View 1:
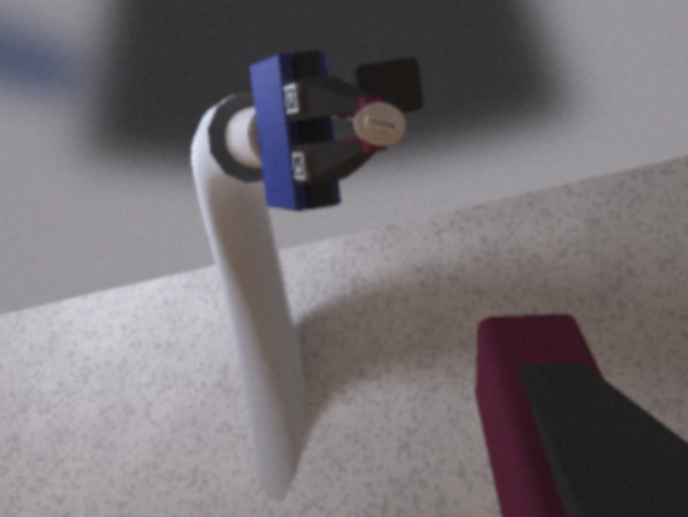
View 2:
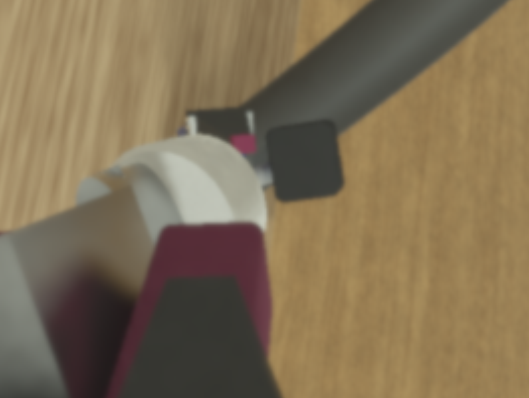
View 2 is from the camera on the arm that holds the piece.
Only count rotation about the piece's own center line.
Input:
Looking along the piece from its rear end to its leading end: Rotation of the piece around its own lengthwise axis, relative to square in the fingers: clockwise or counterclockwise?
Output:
counterclockwise
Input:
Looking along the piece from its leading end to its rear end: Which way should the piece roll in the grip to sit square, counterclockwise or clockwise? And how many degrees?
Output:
18.5° counterclockwise
